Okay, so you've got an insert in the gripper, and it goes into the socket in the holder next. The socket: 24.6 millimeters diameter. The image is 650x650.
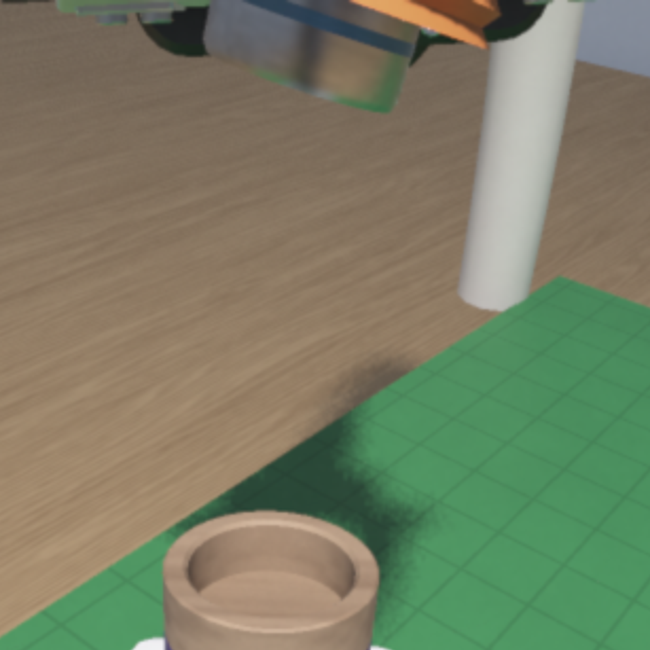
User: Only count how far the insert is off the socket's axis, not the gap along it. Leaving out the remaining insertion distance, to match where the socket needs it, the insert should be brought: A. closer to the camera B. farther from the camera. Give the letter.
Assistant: A
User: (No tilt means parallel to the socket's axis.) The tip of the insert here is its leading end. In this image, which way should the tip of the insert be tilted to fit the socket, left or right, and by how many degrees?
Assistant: Right, 12 degrees
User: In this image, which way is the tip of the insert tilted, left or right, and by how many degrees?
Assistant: Left, 12 degrees
